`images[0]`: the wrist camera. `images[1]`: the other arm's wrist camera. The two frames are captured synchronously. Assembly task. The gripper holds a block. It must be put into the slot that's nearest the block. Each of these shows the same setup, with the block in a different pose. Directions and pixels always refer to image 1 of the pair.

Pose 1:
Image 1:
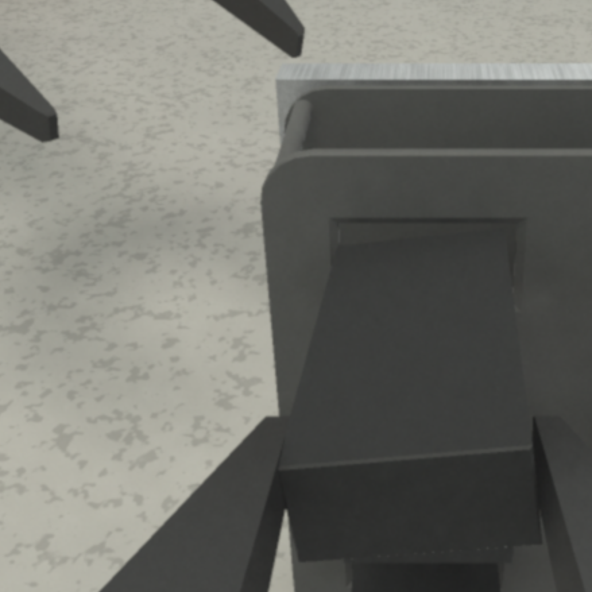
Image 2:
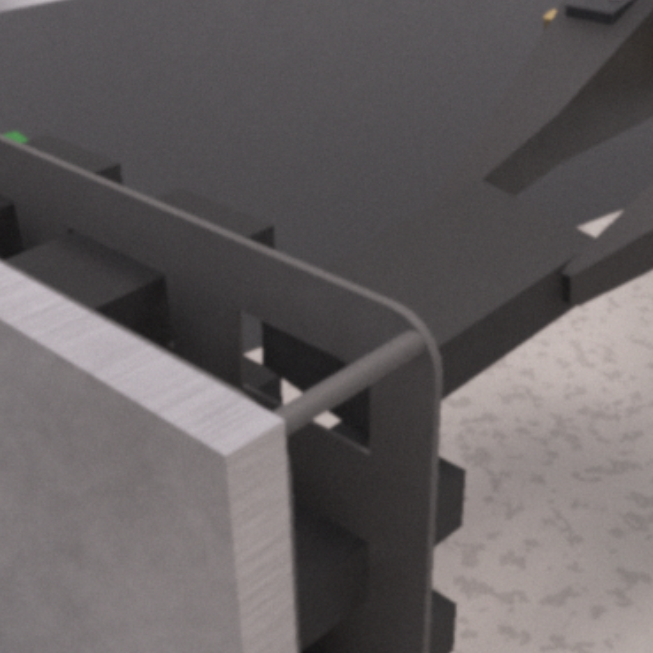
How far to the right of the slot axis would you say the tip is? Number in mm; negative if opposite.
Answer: -0.5
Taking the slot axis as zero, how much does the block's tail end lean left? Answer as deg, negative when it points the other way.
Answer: 2
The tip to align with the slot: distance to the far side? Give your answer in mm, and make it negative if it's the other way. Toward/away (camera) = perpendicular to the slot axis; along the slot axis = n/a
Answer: -0.6
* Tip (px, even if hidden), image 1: [425, 273]
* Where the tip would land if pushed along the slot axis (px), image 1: [425, 268]

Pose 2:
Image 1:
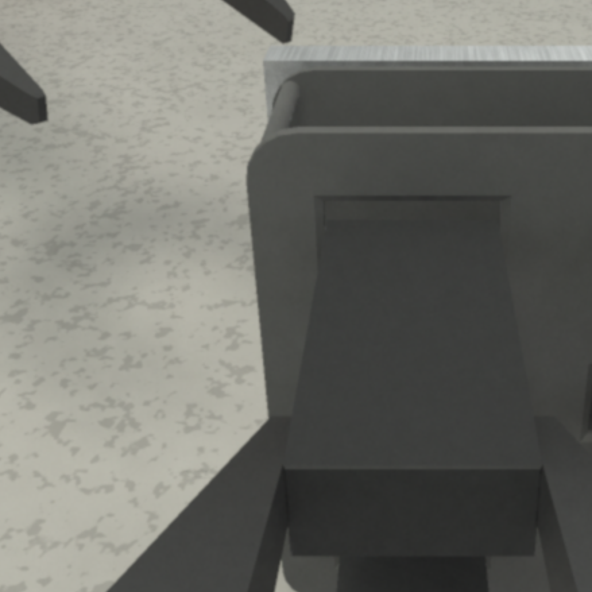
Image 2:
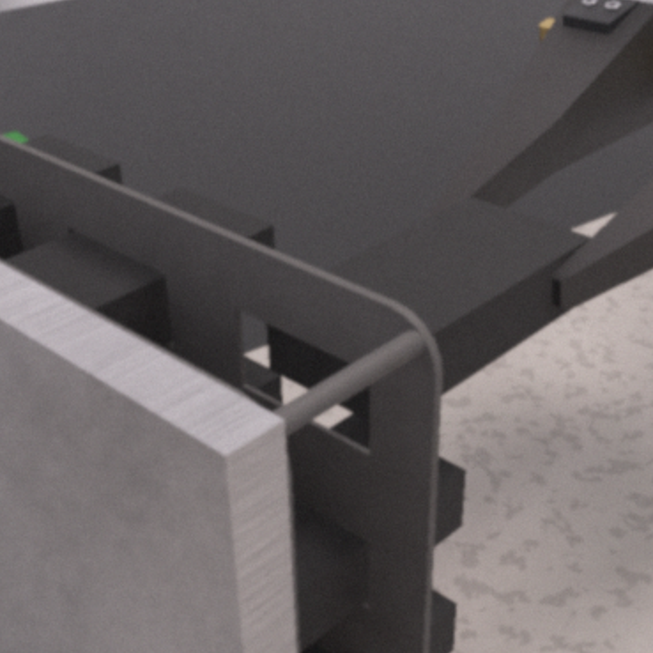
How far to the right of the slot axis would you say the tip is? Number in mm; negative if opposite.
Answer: 0.0
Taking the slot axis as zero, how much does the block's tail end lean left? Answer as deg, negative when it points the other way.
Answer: 0
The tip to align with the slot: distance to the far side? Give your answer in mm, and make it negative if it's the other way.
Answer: 0.0
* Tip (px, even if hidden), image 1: [412, 255]
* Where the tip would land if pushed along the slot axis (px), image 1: [412, 244]

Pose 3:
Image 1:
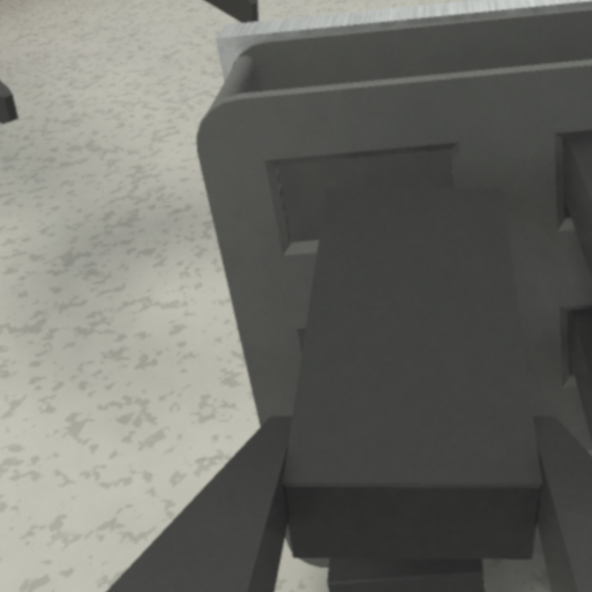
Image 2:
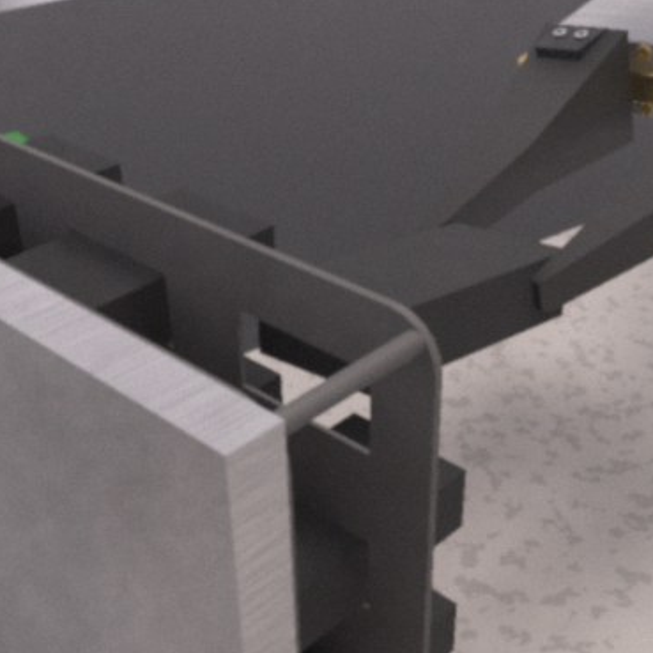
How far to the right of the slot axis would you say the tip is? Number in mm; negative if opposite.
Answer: 11.0
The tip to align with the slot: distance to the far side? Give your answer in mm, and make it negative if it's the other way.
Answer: 1.5
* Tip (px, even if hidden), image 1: [414, 221]
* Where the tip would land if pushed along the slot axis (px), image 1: [414, 197]

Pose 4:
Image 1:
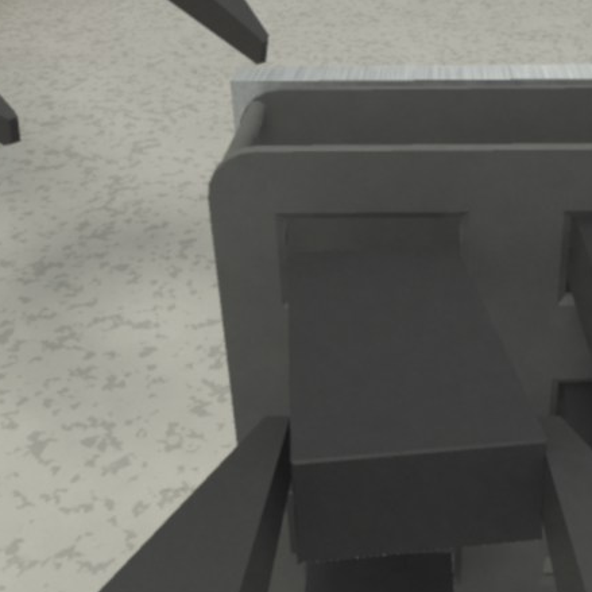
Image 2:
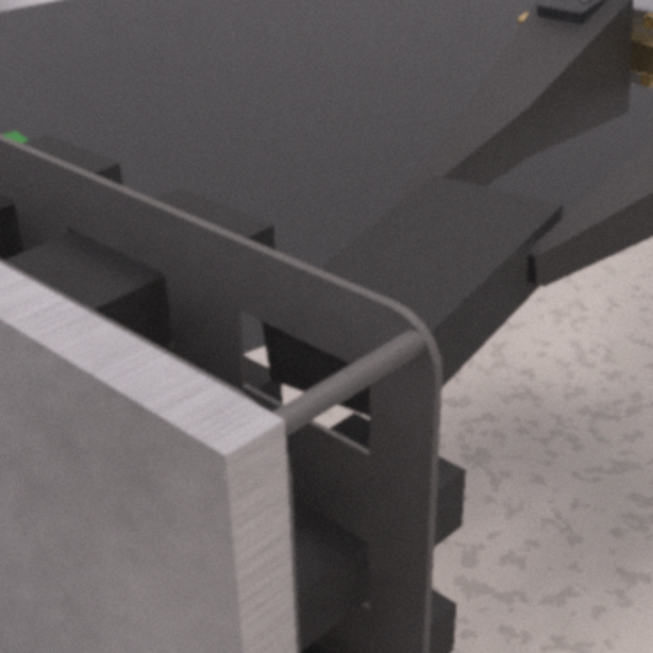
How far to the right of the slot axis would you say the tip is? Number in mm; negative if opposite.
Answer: 0.3
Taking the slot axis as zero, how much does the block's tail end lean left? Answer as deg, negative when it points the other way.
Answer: -7
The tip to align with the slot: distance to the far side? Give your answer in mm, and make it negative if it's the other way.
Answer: -2.7
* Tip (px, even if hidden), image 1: [372, 284]
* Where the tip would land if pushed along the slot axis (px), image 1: [373, 270]

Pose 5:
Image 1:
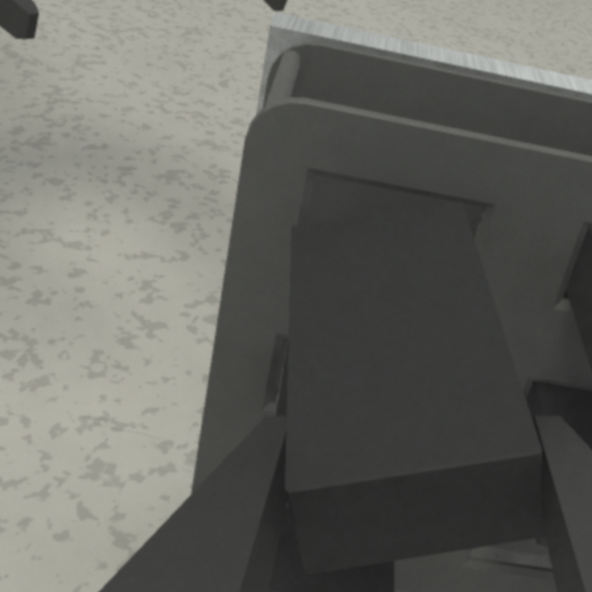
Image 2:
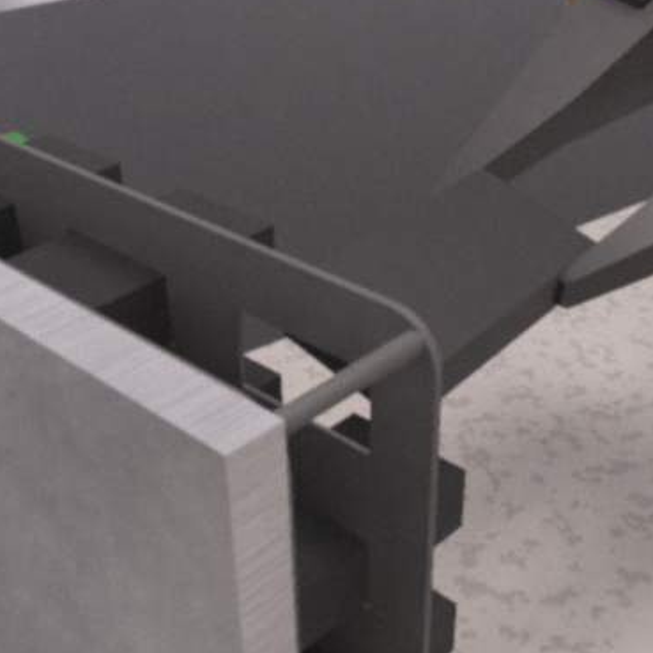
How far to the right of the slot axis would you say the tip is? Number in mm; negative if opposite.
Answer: -2.2
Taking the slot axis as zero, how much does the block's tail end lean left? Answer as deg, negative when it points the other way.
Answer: -5
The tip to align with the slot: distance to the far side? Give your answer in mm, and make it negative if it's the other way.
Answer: 2.1
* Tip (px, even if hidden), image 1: [381, 248]
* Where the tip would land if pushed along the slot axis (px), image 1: [382, 225]

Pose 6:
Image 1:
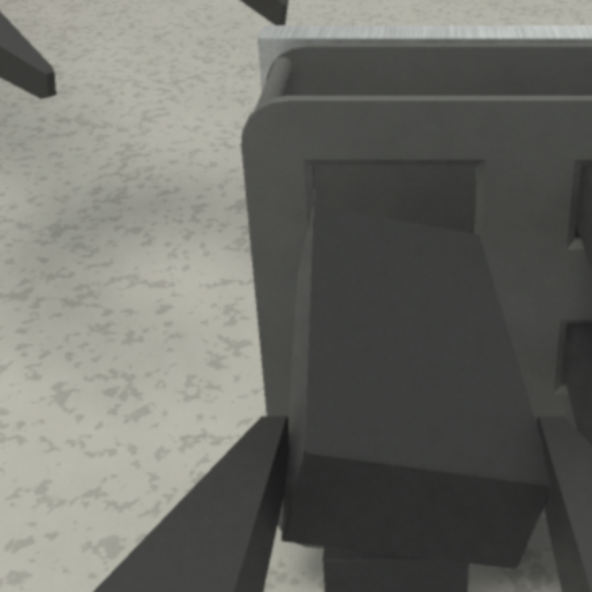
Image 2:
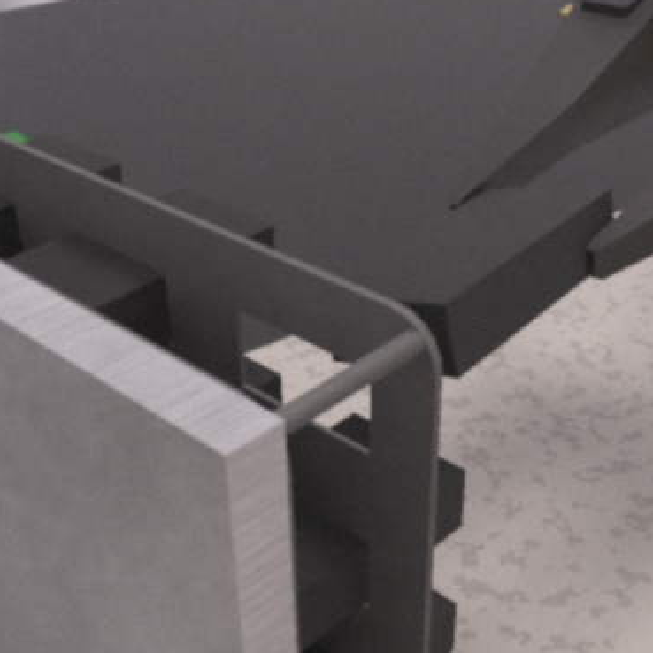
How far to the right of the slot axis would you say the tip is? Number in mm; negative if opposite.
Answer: -1.2
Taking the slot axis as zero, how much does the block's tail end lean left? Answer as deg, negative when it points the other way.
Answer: -5
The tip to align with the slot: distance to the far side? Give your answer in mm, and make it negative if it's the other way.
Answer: -0.1
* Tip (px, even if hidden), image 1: [388, 254]
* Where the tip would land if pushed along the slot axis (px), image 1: [390, 206]
